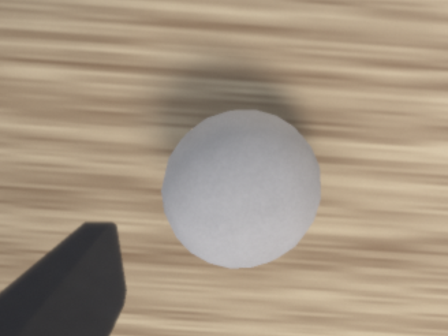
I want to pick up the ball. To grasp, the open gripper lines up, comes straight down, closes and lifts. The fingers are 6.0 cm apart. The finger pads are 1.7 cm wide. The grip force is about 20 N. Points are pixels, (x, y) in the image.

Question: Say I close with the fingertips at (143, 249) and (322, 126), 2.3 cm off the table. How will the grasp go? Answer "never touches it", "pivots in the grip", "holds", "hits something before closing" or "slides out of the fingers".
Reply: holds
